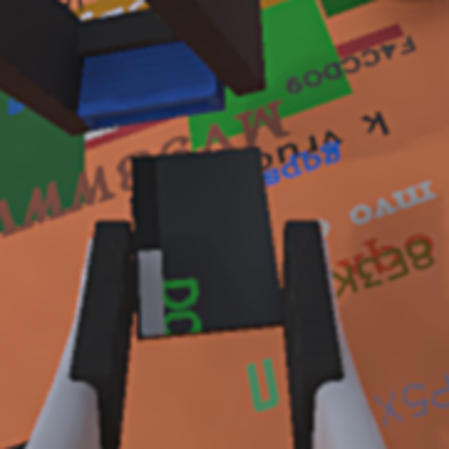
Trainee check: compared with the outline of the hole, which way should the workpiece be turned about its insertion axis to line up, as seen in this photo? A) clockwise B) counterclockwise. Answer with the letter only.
B
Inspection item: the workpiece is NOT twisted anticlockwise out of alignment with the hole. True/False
True
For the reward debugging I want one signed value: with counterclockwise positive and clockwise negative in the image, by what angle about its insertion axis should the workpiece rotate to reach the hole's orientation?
17°
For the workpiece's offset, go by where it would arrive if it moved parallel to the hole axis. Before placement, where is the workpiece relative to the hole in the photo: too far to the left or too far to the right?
It's too far to the right.
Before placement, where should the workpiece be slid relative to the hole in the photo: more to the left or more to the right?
It should be slid more to the left.
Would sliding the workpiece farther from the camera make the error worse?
No
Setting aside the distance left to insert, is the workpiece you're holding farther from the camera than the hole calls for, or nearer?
Nearer
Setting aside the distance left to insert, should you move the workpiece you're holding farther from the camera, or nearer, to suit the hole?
Farther
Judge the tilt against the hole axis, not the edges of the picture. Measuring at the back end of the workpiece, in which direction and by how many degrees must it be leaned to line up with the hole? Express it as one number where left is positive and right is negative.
+5°
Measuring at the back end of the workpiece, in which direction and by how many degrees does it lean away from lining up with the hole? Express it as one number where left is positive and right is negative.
-5°
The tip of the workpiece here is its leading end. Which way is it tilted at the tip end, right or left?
left
